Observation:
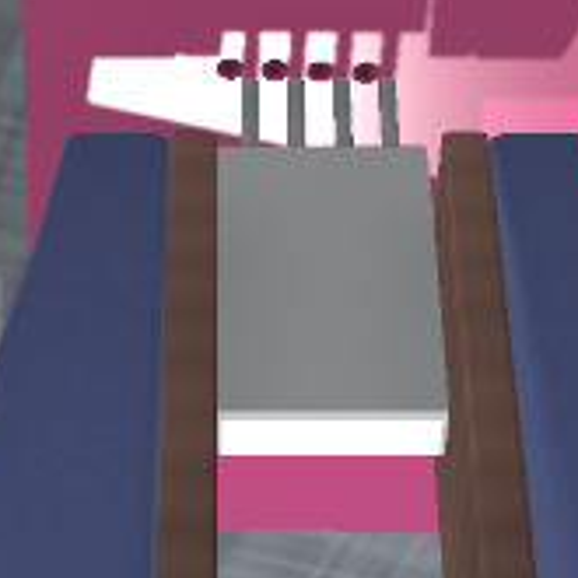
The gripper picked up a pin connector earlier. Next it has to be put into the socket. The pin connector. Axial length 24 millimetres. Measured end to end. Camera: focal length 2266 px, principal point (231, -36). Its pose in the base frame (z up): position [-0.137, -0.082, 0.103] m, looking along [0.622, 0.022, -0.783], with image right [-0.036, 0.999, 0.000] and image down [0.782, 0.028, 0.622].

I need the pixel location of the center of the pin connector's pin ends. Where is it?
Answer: (318, 82)
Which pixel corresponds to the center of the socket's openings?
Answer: (298, 71)
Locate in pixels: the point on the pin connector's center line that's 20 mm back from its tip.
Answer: (329, 376)
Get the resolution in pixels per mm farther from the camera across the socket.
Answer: 13.5
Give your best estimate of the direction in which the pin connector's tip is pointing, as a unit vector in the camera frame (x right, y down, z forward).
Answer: [0.00, -0.69, 0.72]
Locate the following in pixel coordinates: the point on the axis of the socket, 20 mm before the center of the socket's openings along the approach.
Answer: (307, 340)
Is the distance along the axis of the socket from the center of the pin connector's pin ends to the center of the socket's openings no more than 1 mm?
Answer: Yes
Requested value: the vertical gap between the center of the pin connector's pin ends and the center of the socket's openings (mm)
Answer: 0.2 mm
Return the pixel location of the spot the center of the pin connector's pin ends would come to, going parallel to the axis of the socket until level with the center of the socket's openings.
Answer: (318, 80)
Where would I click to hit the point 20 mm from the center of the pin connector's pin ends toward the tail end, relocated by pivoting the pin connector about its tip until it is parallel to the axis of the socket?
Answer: (330, 352)
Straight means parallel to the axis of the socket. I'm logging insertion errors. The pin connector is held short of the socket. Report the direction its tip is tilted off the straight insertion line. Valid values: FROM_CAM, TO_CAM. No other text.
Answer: TO_CAM
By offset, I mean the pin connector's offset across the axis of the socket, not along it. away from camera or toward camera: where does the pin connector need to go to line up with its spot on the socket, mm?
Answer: toward camera, 0.7 mm
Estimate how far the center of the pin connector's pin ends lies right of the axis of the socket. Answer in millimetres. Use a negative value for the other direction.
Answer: 1.1
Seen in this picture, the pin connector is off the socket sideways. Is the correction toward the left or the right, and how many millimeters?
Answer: Toward the left, 1.1 mm
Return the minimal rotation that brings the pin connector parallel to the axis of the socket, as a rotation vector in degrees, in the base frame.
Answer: [0, -5, 0]
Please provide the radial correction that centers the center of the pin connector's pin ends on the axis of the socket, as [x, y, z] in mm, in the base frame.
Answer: [-0.6, -1.2, 0.0]
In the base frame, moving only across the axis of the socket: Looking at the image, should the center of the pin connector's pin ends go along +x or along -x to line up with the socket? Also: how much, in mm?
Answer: -x, 0.6 mm
